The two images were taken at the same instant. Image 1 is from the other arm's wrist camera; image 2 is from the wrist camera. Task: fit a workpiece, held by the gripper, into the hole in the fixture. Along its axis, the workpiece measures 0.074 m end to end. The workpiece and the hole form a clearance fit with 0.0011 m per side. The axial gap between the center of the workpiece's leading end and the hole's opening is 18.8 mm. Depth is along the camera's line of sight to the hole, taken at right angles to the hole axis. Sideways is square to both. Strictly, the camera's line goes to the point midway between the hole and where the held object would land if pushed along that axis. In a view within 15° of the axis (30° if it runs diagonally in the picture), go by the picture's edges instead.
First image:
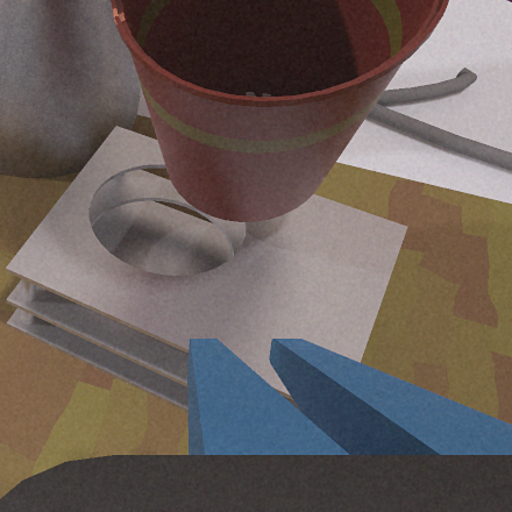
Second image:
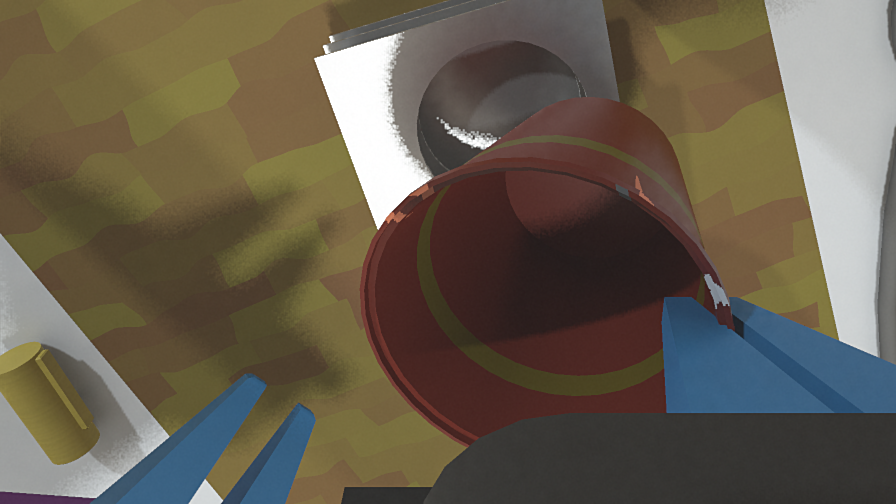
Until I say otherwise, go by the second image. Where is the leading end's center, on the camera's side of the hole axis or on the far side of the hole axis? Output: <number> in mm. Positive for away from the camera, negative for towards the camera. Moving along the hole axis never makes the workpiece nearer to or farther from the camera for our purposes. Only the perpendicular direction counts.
+17.1

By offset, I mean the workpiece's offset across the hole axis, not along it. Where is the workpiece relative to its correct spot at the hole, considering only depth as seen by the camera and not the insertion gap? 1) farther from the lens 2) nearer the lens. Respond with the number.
1

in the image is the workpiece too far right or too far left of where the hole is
too far right

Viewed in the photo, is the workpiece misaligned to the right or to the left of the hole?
Right

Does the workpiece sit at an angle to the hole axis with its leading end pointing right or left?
Right

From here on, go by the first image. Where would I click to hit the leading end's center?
(245, 154)

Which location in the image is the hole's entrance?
(166, 216)

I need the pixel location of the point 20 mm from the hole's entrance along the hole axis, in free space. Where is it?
(177, 170)

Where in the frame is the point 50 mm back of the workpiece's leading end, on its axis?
(261, 43)

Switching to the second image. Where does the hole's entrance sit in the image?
(503, 128)

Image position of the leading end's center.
(588, 182)

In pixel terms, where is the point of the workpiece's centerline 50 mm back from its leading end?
(555, 274)

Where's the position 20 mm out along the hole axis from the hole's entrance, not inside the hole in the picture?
(508, 152)

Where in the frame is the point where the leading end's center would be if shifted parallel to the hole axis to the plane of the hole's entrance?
(577, 158)

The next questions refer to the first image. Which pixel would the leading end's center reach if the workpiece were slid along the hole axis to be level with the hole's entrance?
(231, 197)
